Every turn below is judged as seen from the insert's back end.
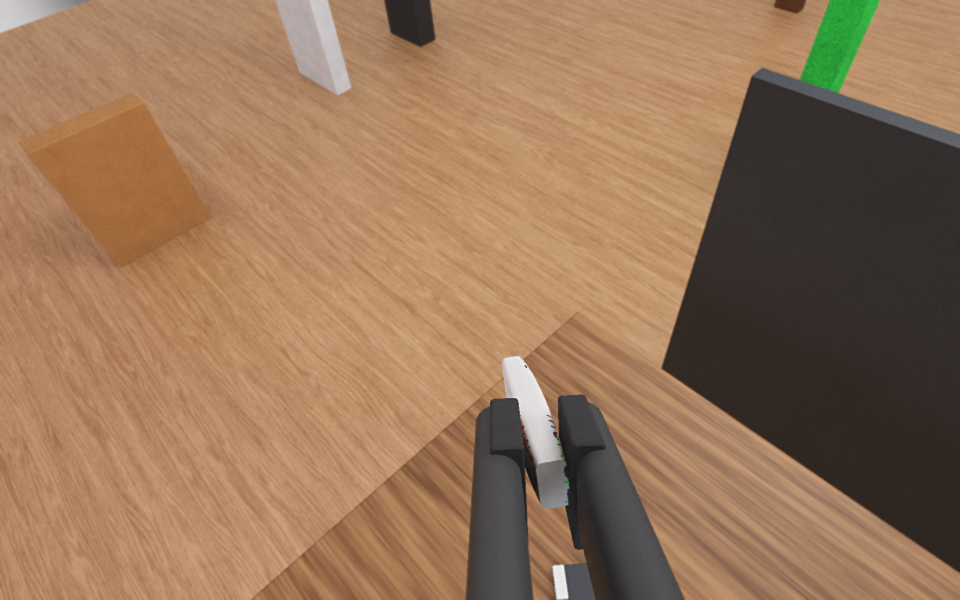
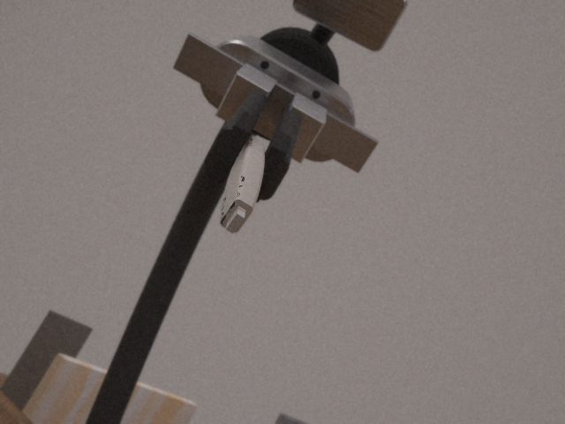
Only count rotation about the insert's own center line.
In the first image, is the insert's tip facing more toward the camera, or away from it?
away
